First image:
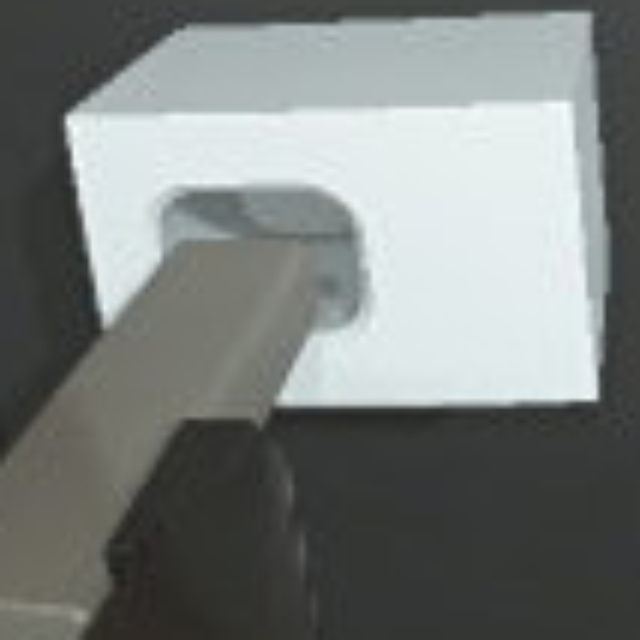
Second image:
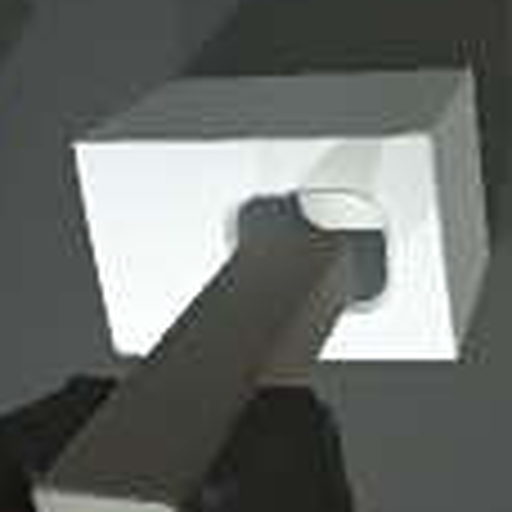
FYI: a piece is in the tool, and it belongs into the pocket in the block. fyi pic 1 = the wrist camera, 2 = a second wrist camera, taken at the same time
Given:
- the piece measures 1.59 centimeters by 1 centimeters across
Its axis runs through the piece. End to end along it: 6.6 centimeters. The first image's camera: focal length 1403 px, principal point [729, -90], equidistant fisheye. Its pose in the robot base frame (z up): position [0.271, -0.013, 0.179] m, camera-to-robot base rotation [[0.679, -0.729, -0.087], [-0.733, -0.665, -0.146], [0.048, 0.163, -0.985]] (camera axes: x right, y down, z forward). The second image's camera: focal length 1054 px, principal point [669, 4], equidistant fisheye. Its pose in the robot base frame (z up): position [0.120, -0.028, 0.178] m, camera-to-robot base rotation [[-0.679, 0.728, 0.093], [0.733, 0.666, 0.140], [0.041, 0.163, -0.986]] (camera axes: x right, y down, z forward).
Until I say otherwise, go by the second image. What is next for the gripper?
It's lined up and straight, so slide it straight in.
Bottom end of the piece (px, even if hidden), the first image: [247, 280]
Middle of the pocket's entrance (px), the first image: [255, 268]
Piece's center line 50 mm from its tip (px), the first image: [79, 538]
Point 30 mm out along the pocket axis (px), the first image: [171, 399]
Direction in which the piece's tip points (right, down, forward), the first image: [-0.04, -0.16, 0.99]
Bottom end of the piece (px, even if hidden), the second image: [303, 260]
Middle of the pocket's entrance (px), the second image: [308, 252]
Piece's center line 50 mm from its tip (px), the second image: [173, 448]
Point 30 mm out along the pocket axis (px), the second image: [241, 347]
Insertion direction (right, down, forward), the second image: [-0.04, -0.16, 0.99]
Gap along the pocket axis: 0.3 cm
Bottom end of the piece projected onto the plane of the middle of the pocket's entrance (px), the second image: [309, 252]
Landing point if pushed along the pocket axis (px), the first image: [254, 269]
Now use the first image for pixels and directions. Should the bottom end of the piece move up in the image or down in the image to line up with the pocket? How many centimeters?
0.0 cm
